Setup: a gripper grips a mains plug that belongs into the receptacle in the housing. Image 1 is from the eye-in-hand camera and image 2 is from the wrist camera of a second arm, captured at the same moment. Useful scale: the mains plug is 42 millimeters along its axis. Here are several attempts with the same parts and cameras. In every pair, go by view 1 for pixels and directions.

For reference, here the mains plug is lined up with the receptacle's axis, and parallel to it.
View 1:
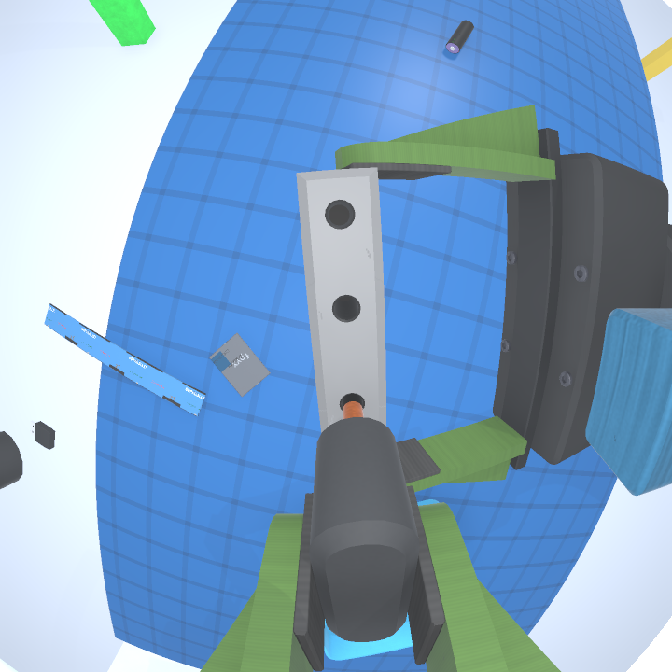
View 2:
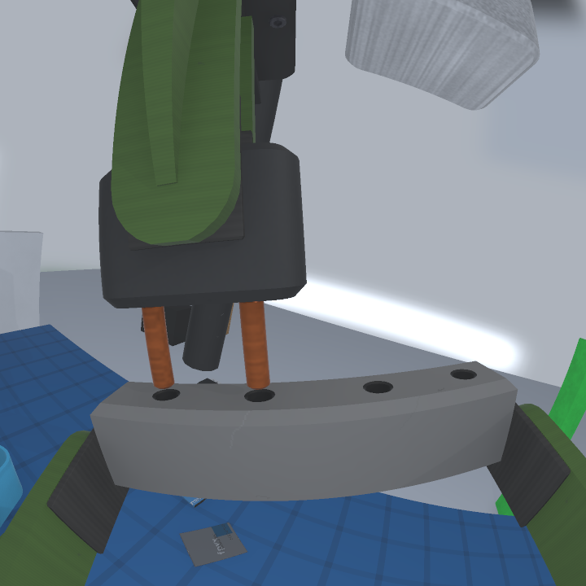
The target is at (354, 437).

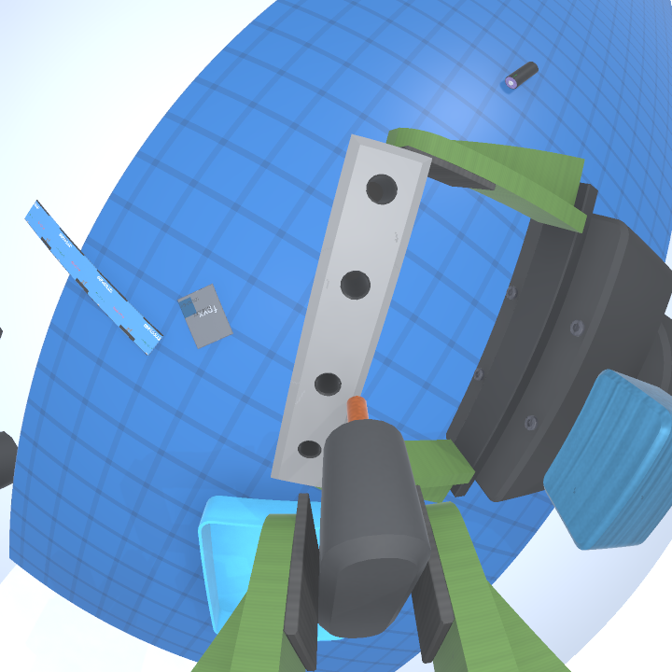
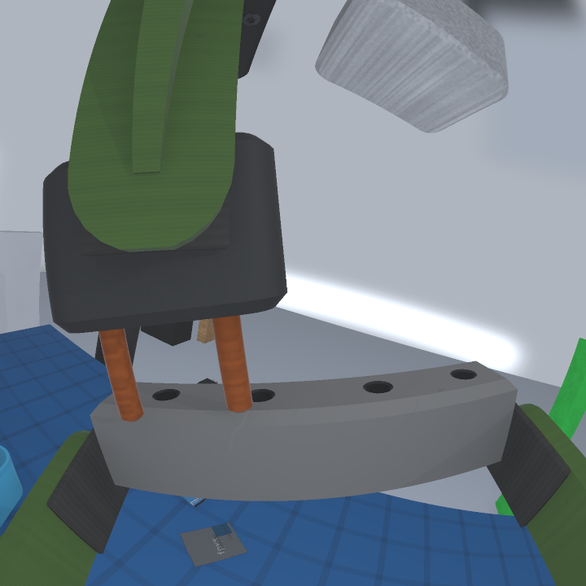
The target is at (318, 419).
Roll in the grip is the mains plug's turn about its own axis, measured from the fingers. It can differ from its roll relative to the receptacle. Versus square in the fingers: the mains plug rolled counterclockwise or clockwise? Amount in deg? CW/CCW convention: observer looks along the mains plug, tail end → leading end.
Clockwise, 7 degrees
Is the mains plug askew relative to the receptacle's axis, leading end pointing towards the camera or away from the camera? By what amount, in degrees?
Towards, 2 degrees
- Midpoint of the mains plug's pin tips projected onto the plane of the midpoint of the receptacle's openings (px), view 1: (352, 434)

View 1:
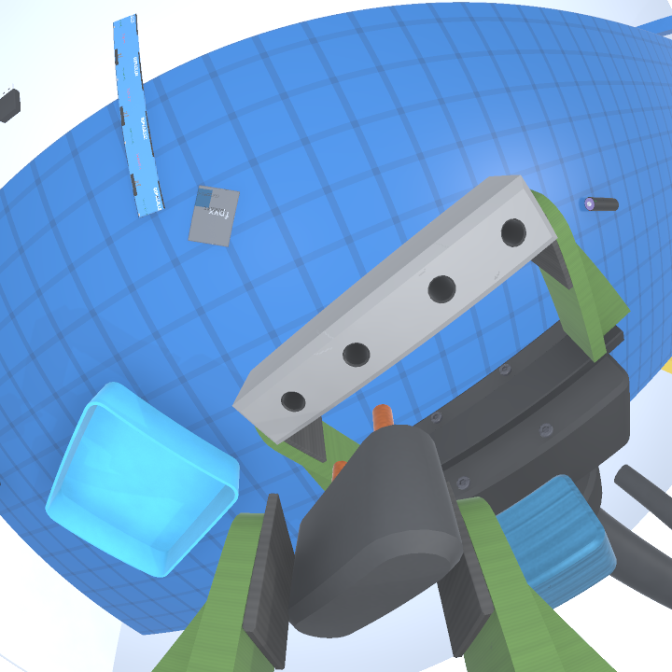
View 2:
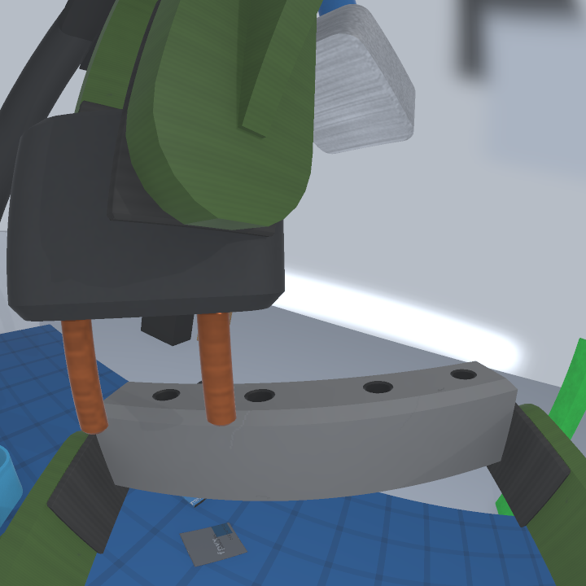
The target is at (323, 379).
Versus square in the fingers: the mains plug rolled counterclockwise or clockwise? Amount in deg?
Clockwise, 32 degrees
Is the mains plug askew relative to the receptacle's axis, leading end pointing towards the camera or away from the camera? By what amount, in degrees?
Away, 3 degrees
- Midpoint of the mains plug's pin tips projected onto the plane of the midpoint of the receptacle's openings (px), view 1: (360, 432)

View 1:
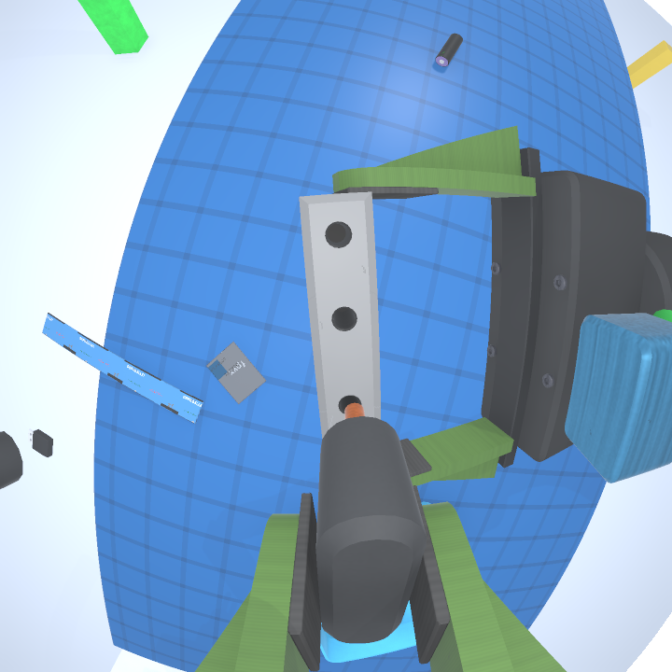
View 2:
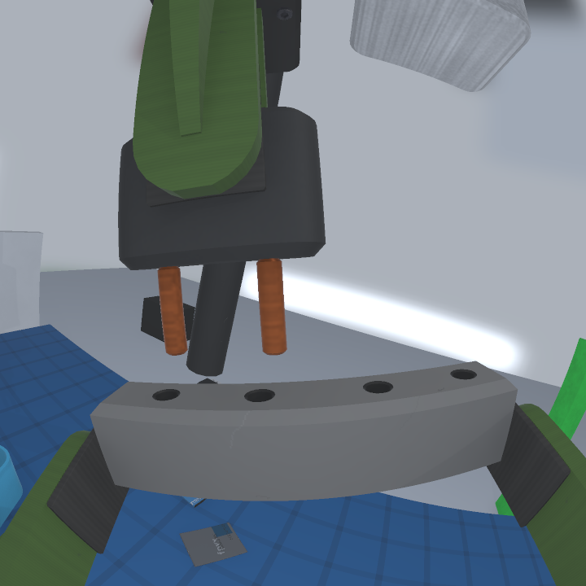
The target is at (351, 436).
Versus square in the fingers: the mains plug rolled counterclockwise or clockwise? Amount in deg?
Clockwise, 4 degrees
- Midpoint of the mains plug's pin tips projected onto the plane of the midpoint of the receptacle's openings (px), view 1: (350, 424)
